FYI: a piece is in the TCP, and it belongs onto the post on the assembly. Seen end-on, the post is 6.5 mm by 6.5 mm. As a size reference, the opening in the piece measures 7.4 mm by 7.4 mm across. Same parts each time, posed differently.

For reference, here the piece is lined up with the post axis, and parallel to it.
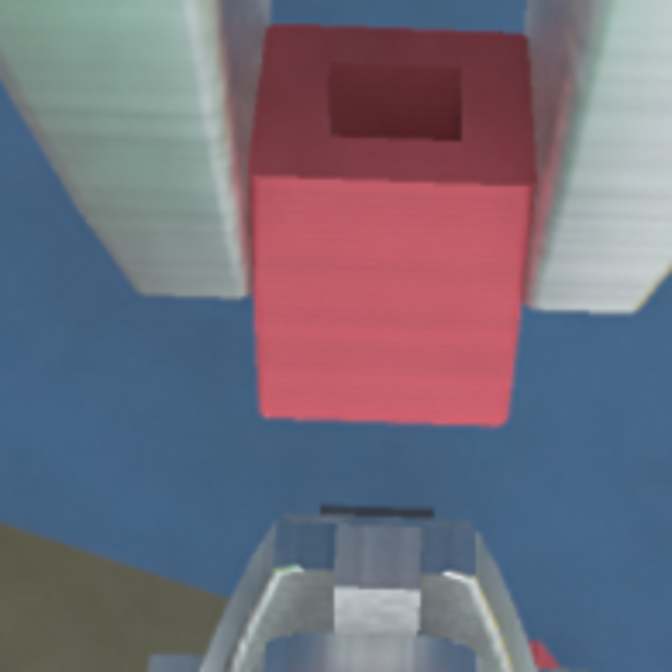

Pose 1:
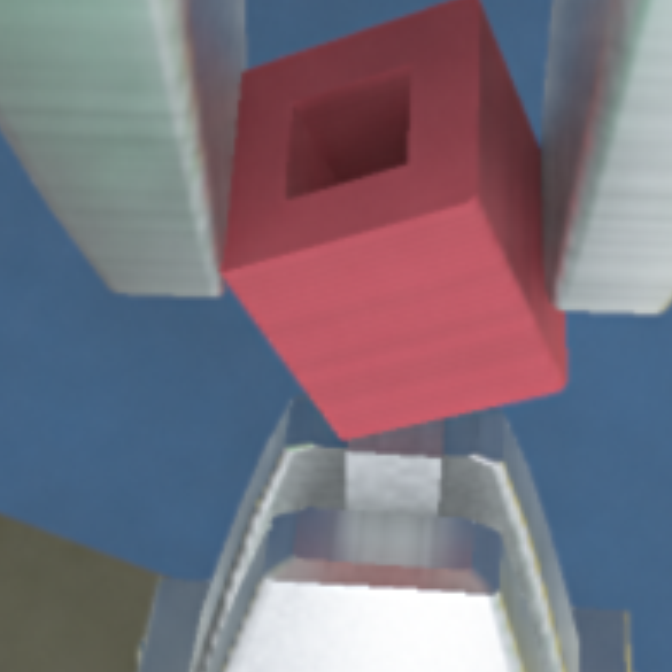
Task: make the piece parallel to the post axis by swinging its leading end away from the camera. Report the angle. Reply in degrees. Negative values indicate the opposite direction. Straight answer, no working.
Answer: -15

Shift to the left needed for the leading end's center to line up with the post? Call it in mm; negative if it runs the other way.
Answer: 3.2

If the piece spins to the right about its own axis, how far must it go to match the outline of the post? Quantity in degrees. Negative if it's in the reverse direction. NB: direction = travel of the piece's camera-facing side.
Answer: 1

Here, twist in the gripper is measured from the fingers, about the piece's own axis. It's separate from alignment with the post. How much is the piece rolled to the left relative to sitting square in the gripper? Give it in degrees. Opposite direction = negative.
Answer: 0
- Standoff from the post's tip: 8.6 mm

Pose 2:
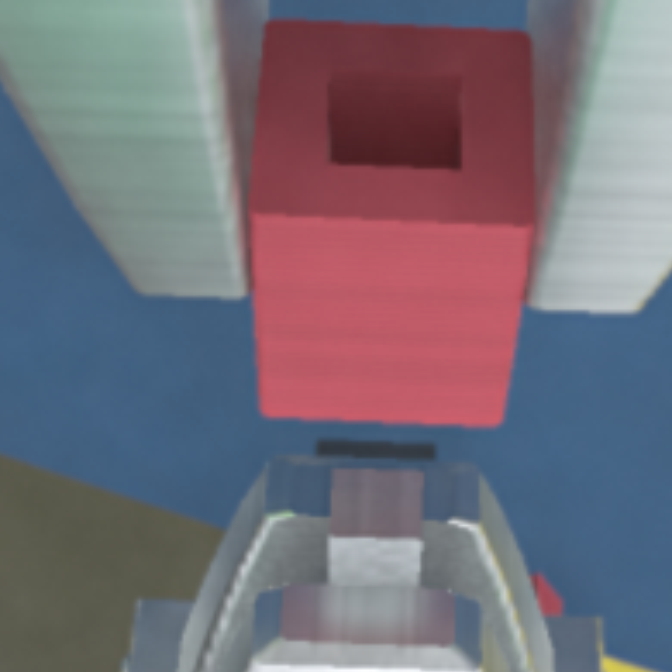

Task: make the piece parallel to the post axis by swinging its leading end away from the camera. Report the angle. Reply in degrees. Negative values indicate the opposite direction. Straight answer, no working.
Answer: -6

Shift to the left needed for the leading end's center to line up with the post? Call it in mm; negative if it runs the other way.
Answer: 0.0

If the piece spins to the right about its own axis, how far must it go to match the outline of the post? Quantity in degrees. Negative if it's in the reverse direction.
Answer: 0

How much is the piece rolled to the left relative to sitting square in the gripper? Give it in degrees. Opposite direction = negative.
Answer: 0
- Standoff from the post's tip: 12.3 mm

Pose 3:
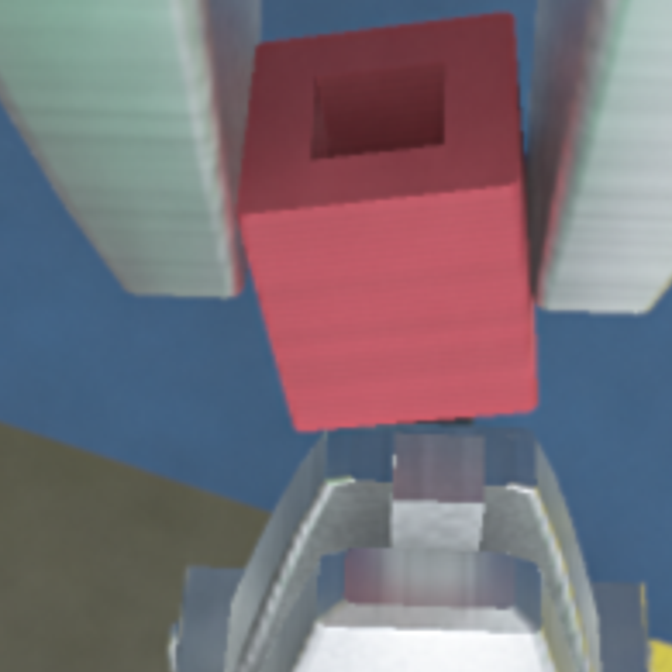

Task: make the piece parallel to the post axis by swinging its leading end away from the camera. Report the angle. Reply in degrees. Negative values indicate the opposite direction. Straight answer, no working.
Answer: -1

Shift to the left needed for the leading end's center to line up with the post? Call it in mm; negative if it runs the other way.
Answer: -2.2

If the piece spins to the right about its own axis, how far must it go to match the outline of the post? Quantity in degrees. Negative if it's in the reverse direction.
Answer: 0

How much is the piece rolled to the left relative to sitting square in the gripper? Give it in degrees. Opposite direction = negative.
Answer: 0
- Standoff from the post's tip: 12.2 mm

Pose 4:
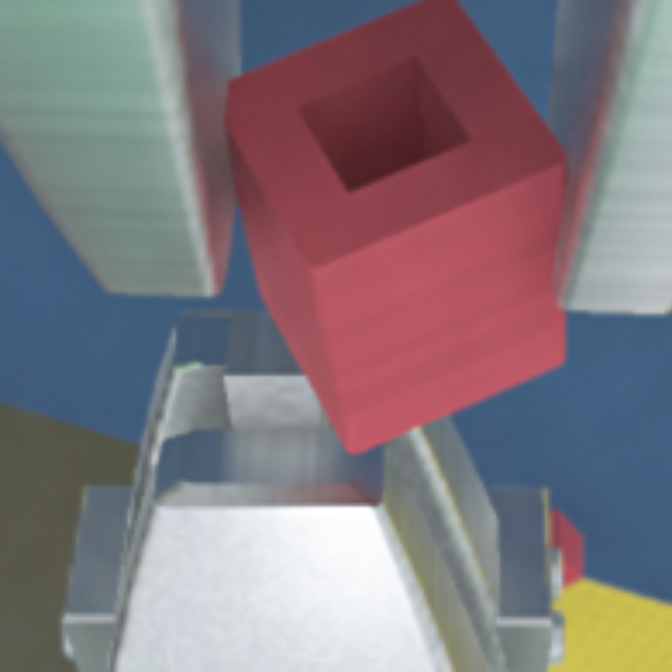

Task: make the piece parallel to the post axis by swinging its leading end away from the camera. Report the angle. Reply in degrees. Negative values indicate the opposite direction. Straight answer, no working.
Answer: -7

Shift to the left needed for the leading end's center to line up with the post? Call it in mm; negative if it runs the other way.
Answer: 9.3

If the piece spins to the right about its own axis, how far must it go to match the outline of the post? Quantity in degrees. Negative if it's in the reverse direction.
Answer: -25

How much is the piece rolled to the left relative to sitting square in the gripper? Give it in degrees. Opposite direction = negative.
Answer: -26
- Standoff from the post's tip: 6.1 mm

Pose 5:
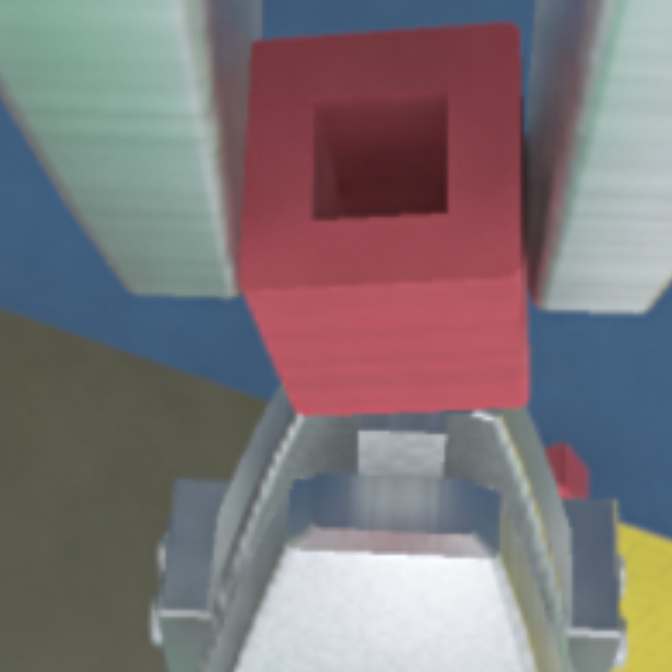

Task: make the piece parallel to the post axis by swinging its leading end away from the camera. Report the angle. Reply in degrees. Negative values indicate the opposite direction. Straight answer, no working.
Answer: -17

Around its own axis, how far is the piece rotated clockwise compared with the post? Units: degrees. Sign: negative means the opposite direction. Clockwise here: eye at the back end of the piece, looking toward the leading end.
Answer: -1

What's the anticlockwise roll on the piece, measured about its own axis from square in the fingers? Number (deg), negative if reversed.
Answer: 1
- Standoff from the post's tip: 13.9 mm

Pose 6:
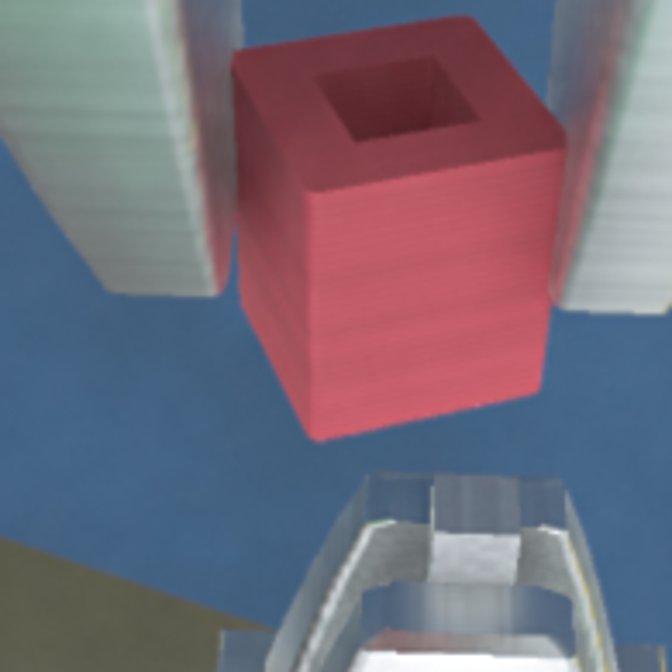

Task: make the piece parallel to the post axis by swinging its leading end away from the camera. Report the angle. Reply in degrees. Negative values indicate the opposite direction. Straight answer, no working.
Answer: 0

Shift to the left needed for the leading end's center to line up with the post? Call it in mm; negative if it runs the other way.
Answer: -7.1

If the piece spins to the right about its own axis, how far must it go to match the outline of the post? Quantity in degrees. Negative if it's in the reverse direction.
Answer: -22

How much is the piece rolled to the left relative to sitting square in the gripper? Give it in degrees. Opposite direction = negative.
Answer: -22
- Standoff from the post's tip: 17.7 mm

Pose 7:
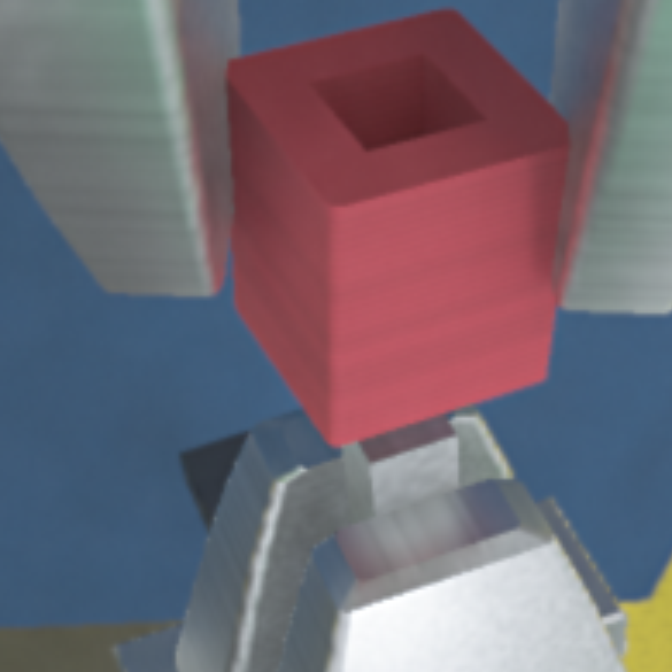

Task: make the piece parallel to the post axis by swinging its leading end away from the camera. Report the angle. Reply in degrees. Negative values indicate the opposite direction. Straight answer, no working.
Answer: 2

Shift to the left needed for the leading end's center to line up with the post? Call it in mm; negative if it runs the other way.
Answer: -0.2

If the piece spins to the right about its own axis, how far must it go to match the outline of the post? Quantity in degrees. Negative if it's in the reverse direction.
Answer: -5

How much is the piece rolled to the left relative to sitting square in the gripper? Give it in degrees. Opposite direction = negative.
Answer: -28
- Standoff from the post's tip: 8.0 mm
